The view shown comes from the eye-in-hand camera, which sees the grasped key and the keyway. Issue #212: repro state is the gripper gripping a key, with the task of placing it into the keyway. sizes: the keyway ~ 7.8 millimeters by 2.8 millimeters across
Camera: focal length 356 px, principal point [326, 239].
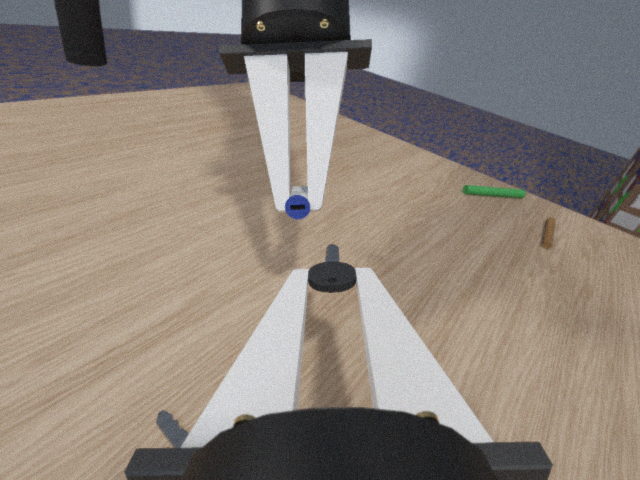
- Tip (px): [331, 246]
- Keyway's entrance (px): [297, 207]
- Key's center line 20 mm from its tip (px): [331, 264]
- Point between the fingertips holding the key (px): [332, 271]
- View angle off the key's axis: 25.4 deg
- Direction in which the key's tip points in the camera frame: [0.00, -0.41, 0.91]
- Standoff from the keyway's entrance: 5.7 mm
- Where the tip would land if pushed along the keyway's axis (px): [331, 241]
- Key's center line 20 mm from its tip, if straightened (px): [331, 264]
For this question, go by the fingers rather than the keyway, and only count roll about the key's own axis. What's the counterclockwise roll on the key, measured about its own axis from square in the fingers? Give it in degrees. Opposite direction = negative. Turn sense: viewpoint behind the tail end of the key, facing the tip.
0.0
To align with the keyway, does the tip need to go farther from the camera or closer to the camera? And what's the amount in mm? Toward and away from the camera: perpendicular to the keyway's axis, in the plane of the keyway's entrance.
18.1 mm closer
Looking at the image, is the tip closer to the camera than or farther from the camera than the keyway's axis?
Farther
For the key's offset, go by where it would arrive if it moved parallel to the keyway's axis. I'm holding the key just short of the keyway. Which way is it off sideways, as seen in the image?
Right.
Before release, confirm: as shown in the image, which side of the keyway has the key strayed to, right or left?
Right
